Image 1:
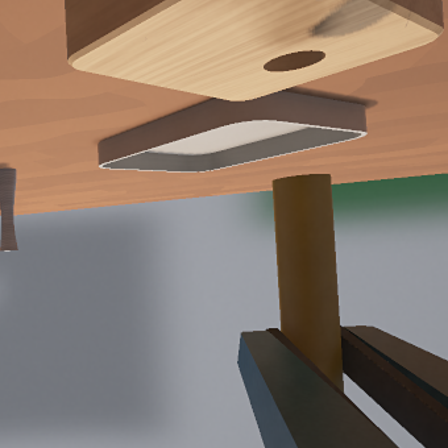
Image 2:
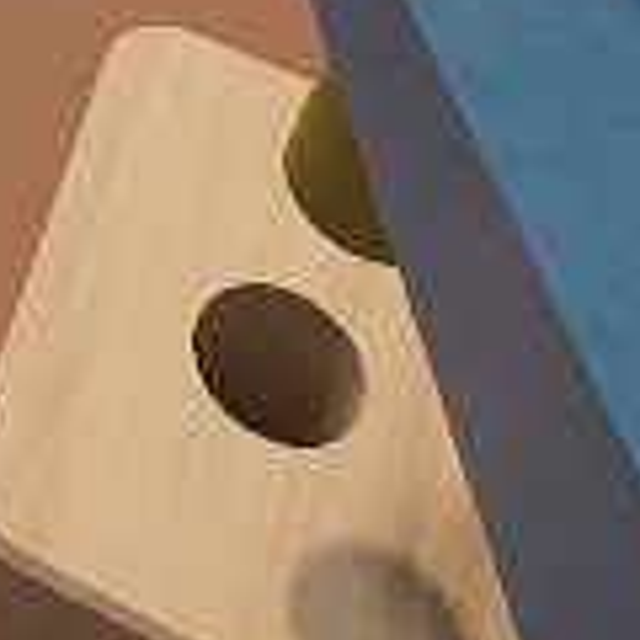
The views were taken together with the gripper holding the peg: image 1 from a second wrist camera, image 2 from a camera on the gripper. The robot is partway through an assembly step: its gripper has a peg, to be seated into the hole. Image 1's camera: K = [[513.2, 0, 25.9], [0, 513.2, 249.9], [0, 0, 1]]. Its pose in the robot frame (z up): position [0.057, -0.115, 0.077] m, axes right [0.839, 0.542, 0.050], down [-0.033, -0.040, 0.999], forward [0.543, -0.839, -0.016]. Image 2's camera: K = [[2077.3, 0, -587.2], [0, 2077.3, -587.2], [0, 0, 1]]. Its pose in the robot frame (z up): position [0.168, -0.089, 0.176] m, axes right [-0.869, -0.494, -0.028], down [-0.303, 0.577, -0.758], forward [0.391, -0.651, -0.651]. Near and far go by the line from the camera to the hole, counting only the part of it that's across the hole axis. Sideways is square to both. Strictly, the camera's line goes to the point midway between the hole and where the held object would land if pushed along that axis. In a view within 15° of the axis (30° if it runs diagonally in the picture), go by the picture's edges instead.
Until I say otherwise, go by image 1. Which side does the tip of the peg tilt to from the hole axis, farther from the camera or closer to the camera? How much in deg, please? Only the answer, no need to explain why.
0°

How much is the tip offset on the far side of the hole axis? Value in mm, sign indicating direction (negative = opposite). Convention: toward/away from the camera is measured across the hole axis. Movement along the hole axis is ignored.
0
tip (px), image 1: (300, 178)
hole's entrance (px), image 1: (293, 61)
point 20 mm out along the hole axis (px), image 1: (299, 166)
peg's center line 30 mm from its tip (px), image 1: (310, 337)
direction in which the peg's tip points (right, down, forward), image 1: [-0.05, -1.00, 0.02]
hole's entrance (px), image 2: (278, 363)
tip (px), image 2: (374, 184)
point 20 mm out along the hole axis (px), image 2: (363, 202)
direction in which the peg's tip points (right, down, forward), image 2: [0.03, 0.76, 0.65]
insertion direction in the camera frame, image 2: [0.03, 0.76, 0.65]
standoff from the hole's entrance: 22 mm
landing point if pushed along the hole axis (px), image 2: (279, 364)
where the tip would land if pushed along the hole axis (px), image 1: (294, 61)
